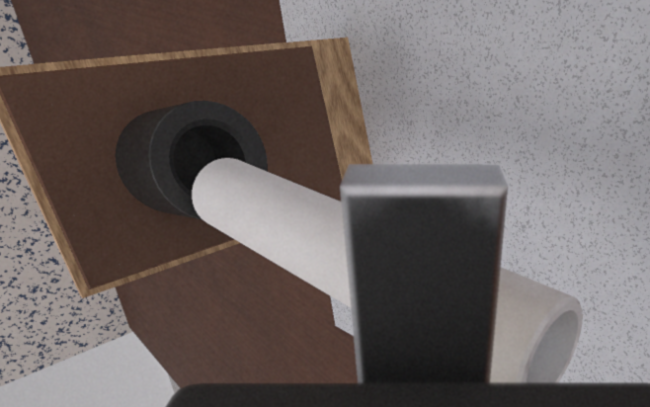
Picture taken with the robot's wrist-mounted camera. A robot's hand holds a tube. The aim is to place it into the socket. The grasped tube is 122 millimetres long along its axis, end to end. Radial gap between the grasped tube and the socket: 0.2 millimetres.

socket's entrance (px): [213, 162]
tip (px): [227, 193]
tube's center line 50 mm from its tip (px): [319, 239]
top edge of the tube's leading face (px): [230, 158]
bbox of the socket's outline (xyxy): [175, 124, 247, 198]
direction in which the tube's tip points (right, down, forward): [-0.74, -0.35, 0.58]
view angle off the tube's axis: 31°
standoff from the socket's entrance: 4 mm
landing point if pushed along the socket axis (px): [222, 193]

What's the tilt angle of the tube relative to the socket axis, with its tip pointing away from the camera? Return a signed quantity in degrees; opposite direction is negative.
-5

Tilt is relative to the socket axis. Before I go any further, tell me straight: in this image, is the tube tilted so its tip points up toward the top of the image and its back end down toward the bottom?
Yes

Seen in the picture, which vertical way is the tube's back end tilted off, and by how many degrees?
Down, 12°

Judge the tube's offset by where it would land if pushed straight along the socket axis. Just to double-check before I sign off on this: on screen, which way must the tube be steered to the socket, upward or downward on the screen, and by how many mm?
Upward, 10 mm

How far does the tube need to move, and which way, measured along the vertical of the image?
10 mm toward the top

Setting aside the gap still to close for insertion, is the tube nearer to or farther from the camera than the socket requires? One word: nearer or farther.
farther
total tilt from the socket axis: 13°
